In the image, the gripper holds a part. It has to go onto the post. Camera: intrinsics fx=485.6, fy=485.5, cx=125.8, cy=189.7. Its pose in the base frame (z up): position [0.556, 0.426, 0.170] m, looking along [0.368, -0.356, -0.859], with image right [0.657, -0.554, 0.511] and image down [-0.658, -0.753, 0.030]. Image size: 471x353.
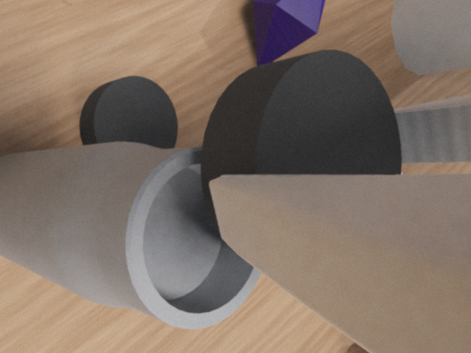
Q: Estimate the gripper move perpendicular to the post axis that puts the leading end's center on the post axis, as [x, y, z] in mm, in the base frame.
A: [-18.7, -1.4, 0.0]
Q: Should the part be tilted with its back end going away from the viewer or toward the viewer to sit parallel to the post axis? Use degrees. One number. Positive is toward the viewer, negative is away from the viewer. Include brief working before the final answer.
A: Leading end at (277, 166)
10 mm back along its center line: (324, 165)
If it were straight, that would be at (323, 165)
The difference has a component of 0.3 px away from the viewer
At about 3.87 px/mm, that's 0.3 / 3.87 = 0.1 mm
Its back end leans asin(0.1 / 10) = 1° that way, so its leading end points toward the viewer
Final answer: +1
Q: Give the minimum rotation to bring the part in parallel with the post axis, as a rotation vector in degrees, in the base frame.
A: [-1, 0, 0]
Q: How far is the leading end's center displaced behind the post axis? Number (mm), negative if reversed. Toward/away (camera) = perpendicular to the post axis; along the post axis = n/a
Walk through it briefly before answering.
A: Leading end at (277, 166), post at (206, 238)
Gap along the axis ≈ 4.5 mm
Pushed straight on, it lands at (259, 166)
Its miss has a component of 48.5 px away from the viewer
Scale that way ≈ 3.96 px/mm
Offset = 48.5 / 3.96 = 12.2 mm
Final answer: +12.2
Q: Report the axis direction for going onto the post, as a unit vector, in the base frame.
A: [0.00, 0.00, -1.00]
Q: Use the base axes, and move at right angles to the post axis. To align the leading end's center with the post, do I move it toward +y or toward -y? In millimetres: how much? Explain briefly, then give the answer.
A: Move toward the bottom of the picture ≈ 14.2 mm, along [-0.71, -0.71, 0.00]
Move away from the viewer ≈ -12.3 mm, along [0.71, -0.71, 0.00]
y: 14.2 × -0.71 + -12.3 × -0.71 = -1.3 mm
Final answer: 1.3 mm -y
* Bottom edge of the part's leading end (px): (270, 266)
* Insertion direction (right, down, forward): [-0.51, -0.03, 0.86]
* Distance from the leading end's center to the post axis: 18.8 mm
